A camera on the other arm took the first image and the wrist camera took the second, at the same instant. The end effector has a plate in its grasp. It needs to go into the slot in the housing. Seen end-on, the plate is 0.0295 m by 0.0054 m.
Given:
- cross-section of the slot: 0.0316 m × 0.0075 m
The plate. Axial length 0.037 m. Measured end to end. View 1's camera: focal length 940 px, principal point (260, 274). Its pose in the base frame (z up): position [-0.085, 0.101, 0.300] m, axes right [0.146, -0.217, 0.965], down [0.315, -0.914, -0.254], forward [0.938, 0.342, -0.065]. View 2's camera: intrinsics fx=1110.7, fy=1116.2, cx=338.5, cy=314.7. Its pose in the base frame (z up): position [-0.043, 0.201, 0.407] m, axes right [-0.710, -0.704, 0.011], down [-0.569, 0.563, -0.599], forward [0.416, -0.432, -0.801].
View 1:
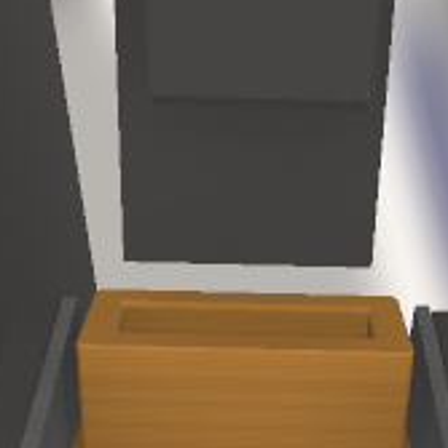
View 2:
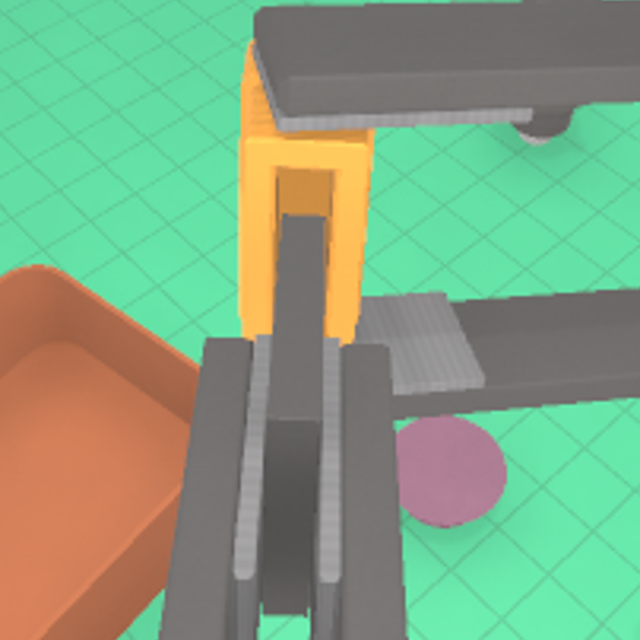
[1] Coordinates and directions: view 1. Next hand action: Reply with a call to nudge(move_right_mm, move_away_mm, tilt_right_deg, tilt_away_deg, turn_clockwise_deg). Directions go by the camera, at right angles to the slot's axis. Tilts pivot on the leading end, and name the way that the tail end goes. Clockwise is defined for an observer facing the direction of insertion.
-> nudge(0.0, 0.0, 0, 0, 0)
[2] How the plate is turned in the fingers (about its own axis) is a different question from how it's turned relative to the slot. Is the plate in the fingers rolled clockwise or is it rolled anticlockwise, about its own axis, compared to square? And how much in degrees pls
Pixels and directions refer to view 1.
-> 0°
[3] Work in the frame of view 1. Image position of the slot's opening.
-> (246, 318)
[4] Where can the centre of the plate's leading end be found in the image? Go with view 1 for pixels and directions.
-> (247, 256)
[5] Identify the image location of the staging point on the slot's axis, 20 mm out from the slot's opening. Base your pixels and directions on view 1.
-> (250, 166)
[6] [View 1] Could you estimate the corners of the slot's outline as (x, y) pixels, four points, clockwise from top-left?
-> (123, 302), (369, 308), (375, 335), (115, 329)
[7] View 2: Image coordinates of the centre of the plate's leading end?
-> (299, 311)
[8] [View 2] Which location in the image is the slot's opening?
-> (300, 273)
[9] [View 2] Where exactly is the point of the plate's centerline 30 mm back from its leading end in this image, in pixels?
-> (291, 476)
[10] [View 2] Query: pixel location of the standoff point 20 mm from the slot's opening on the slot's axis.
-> (296, 367)
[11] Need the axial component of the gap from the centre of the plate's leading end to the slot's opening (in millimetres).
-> 9 mm
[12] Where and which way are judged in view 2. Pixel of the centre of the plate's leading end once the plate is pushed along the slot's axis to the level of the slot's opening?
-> (300, 273)
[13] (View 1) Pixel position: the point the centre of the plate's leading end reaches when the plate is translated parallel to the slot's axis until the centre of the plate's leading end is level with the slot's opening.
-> (246, 318)
